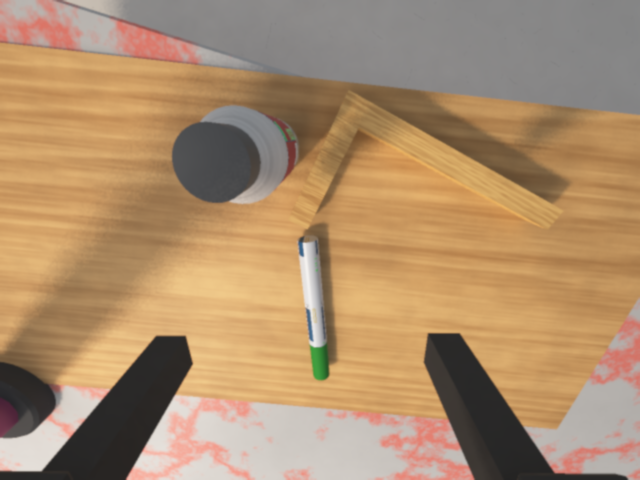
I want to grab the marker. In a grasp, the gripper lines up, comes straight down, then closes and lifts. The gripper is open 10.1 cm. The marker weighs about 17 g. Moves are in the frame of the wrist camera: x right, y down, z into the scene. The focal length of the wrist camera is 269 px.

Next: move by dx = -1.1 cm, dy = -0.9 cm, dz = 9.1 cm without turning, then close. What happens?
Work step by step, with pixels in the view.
Open fingertips: (232, 288) and (363, 286)
Their height above the table: 2.4 cm
Way in: clear.
Between the pads: nothing. They close 0.8 cm short of it.
Answer: The fingers miss it, and close on air.
